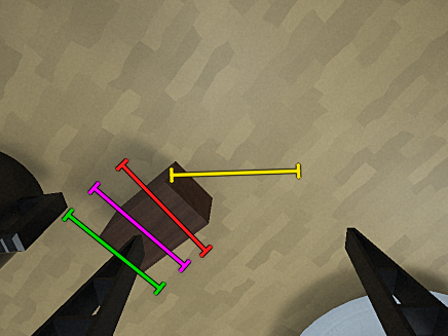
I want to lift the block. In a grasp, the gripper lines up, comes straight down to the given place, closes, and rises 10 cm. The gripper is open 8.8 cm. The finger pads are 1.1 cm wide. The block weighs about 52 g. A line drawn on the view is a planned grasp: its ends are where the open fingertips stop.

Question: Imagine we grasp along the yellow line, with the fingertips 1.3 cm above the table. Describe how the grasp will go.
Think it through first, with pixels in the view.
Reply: Open fingertips: (171, 175) and (298, 170)
Way in: a finger hits the block at (159, 186).
Answer: A finger hits the block on the way in.
